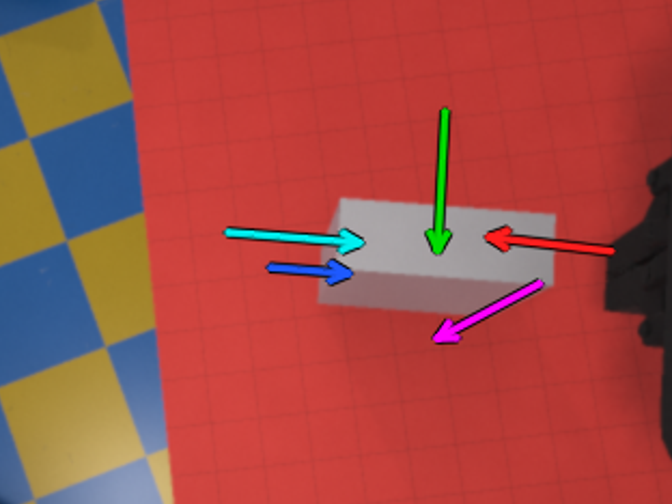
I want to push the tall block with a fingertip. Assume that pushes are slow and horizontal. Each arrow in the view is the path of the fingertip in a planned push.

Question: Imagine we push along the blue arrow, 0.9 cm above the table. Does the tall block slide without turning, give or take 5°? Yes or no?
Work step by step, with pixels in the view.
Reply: The push goes from (270, 267) to (347, 273).
In the view, it goes mostly right.
The center of mass is at (423, 264). Projected to the push's height, it's at (409, 277).
The push's line passes through the center of mass.
Pushing right, through the center of mass, slides it with almost no turn.
Answer: Yes
